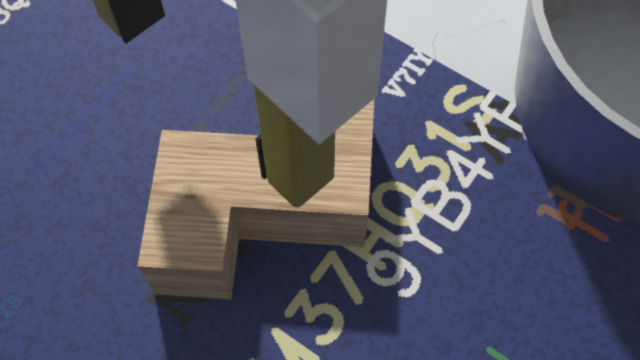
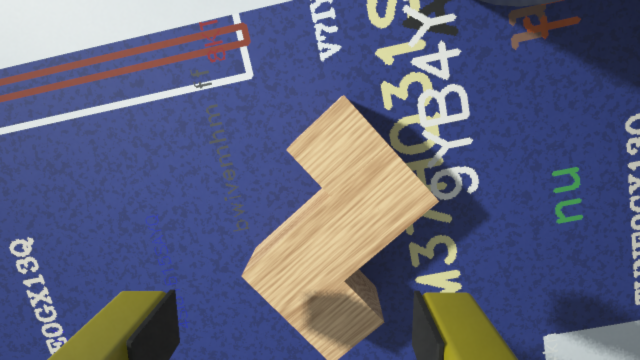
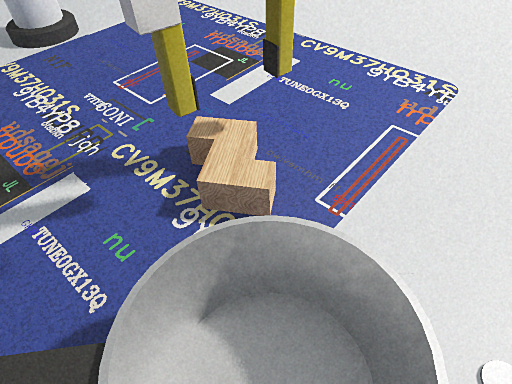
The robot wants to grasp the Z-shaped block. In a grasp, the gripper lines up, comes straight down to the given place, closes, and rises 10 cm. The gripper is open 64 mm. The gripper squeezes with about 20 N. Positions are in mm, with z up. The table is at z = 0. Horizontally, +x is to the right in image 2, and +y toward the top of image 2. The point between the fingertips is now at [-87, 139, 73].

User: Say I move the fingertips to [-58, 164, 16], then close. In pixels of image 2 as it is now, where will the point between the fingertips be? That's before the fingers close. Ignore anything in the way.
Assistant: [378, 184]

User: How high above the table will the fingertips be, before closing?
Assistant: 16 mm

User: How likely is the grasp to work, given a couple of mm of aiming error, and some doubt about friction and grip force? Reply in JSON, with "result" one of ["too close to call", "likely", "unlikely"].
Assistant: {"result": "too close to call"}
